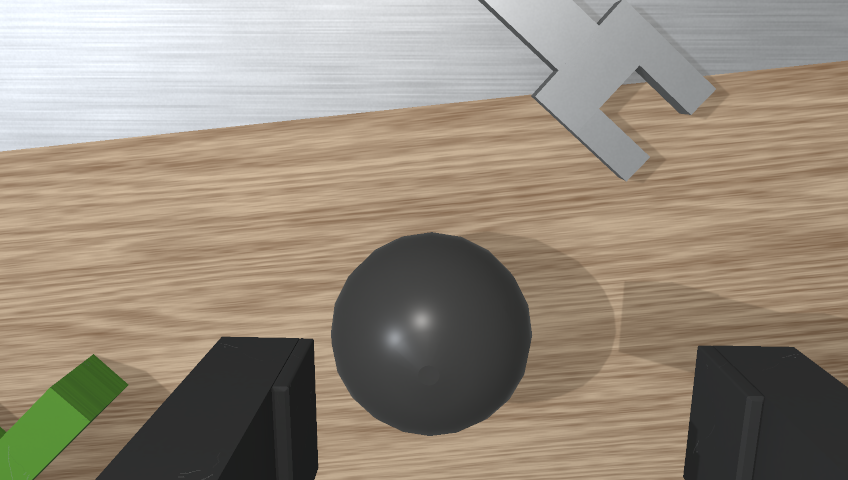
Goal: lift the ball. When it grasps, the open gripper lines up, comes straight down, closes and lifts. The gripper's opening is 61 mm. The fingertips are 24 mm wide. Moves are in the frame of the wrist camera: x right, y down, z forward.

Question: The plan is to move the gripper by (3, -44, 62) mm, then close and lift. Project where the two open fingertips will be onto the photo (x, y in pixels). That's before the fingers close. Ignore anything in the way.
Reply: (367, 176) and (602, 178)

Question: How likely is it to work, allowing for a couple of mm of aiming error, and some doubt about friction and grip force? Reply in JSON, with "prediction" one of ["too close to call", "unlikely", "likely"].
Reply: {"prediction": "unlikely"}
